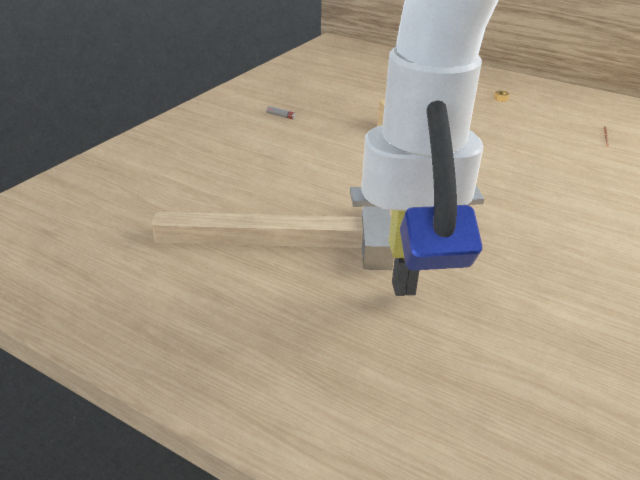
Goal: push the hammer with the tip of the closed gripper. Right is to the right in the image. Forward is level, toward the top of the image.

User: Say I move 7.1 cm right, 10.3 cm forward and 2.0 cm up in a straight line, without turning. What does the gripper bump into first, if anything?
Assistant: Nothing
